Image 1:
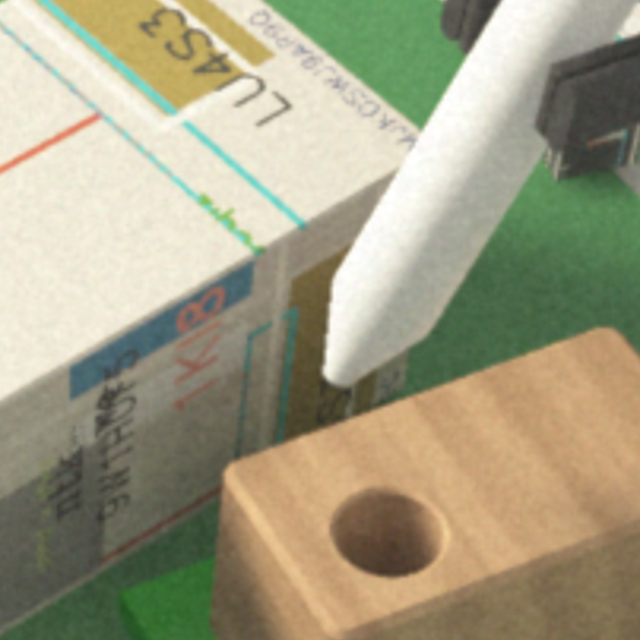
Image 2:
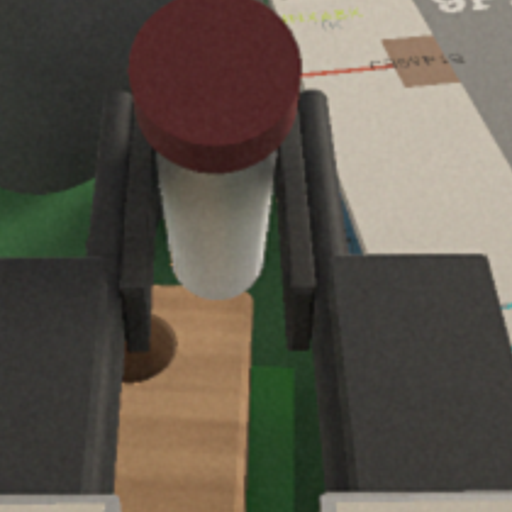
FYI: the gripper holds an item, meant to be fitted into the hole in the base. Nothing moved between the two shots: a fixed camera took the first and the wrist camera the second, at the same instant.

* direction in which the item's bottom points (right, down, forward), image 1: [-0.37, 0.71, 0.60]
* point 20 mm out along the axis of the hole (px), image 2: [123, 261]
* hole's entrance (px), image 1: [389, 532]
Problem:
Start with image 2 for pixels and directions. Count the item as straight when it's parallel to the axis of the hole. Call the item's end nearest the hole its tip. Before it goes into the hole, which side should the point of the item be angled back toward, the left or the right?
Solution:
It should be angled back toward the left.
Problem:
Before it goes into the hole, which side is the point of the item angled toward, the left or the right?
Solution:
It's angled toward the right.
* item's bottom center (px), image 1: [336, 378]
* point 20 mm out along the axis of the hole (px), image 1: [406, 431]
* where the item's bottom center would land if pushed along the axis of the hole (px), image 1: [325, 458]
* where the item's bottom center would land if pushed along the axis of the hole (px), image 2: [217, 343]
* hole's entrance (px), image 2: [131, 346]
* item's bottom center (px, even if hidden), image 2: [217, 277]
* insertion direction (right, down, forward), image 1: [0.04, 0.59, 0.80]
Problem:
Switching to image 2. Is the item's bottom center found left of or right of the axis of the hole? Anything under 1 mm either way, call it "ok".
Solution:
right
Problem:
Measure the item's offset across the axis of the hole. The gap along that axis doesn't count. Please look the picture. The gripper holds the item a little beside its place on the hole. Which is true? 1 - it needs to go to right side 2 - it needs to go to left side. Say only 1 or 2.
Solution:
2
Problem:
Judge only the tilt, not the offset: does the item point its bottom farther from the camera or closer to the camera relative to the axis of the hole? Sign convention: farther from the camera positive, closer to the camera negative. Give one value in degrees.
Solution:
27.1
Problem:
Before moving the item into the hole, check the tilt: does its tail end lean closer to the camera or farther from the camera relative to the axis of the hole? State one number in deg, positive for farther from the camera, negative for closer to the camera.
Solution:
-27.1
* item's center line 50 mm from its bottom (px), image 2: [216, 155]
